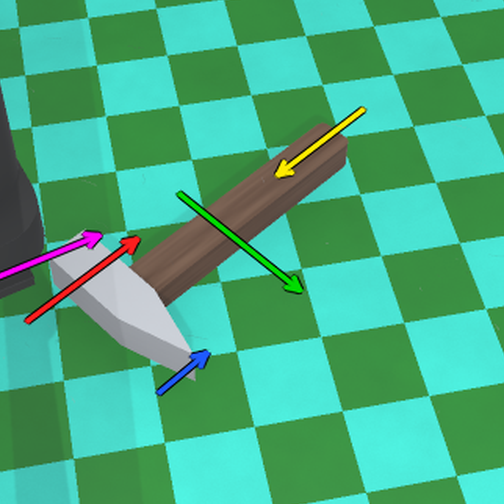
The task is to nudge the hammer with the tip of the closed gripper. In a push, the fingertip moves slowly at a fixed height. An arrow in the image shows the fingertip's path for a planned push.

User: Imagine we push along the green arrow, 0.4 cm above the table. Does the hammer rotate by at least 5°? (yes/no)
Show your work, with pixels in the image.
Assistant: The push goes from (179, 194) to (299, 290).
In the image, it goes mostly right.
The center of mass is at (129, 291). Projected to the push's height, it's at (130, 299).
The push's line passes above the center of mass.
Pushing right, above the center of mass, turns it clockwise.
Answer: yes
